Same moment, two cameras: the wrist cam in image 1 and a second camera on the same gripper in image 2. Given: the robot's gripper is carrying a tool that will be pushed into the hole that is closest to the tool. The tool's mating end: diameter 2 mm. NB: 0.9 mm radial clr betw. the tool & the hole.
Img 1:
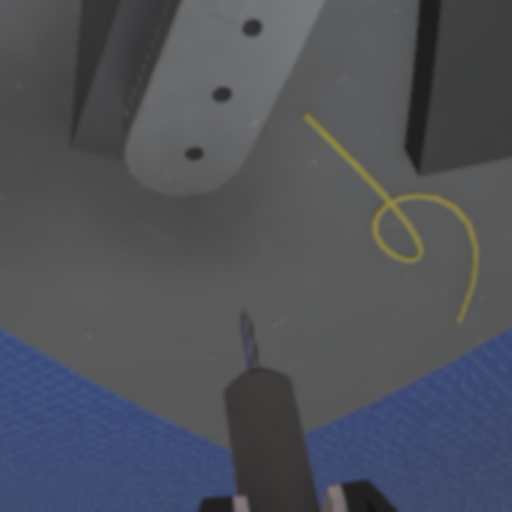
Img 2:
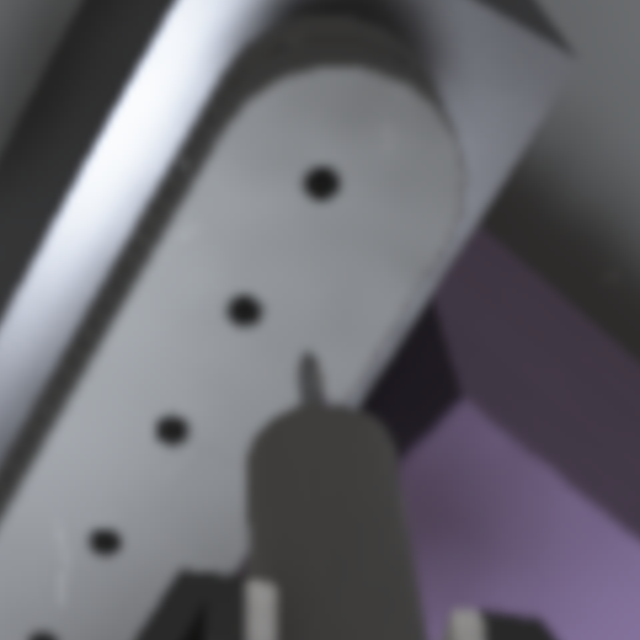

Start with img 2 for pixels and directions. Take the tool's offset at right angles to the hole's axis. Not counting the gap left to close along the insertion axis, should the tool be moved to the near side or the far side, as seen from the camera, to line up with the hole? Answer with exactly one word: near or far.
far

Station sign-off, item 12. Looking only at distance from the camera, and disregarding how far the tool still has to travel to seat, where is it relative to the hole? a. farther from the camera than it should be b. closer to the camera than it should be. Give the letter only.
b

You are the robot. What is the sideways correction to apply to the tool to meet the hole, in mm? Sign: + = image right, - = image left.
+3.5 mm

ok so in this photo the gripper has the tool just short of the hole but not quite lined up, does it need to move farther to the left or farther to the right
farther to the right

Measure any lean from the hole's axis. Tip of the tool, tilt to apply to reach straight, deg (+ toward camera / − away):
-2.3°
